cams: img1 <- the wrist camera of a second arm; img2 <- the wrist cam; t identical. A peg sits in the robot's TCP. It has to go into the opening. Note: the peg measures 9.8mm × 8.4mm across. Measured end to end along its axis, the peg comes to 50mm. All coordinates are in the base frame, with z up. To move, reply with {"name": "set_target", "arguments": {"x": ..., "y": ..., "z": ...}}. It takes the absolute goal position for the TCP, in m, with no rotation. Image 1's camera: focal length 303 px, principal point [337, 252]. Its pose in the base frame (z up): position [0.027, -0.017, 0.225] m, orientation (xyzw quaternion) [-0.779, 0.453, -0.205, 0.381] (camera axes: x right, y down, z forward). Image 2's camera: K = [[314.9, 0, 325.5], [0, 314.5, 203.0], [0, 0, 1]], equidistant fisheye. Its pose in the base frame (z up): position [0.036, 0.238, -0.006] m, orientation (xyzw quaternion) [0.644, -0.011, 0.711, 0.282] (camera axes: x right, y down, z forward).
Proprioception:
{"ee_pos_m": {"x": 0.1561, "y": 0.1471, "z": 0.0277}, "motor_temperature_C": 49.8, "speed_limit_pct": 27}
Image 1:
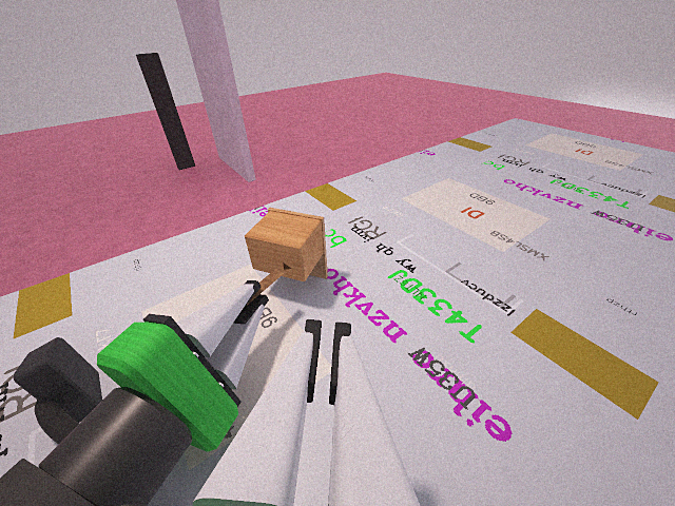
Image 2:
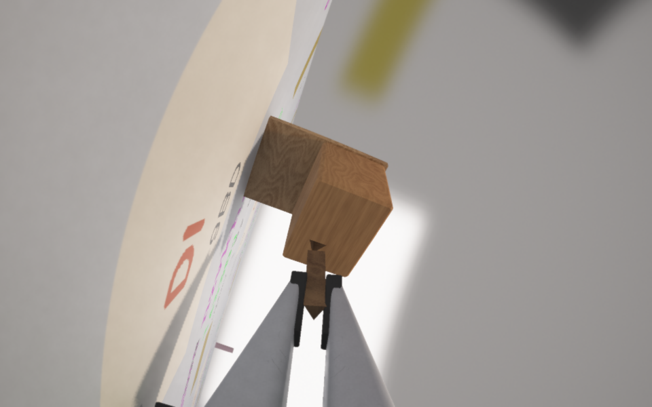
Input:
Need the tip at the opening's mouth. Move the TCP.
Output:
{"name": "set_target", "arguments": {"x": 0.1657, "y": 0.1470, "z": 0.0276}}

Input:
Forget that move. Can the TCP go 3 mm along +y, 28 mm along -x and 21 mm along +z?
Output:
{"name": "set_target", "arguments": {"x": 0.1281, "y": 0.1501, "z": 0.0487}}
